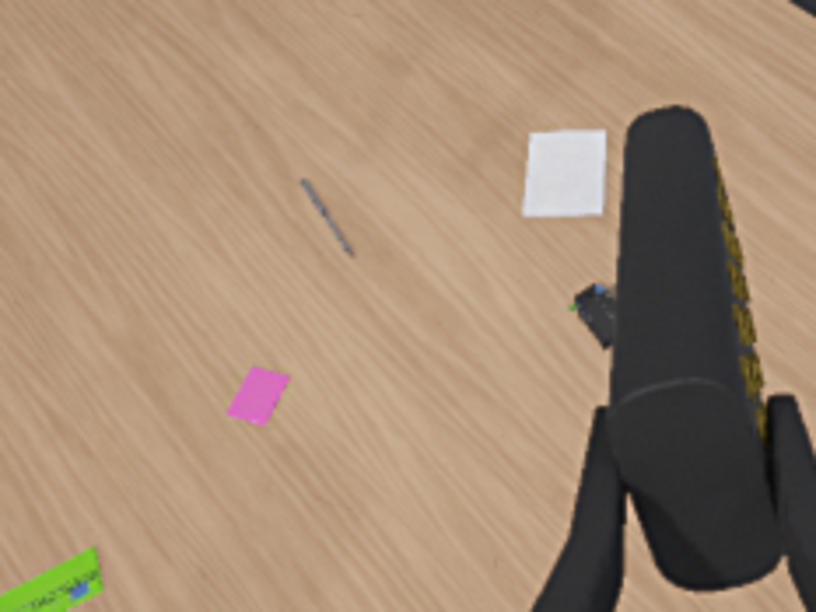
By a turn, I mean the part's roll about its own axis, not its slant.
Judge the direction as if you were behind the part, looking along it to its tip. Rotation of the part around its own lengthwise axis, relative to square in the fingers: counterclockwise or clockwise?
Counterclockwise

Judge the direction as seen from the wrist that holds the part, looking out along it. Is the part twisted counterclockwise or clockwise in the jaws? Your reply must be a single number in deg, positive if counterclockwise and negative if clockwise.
+11

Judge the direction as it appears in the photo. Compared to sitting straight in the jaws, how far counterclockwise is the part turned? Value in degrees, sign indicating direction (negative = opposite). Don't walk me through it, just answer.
+11
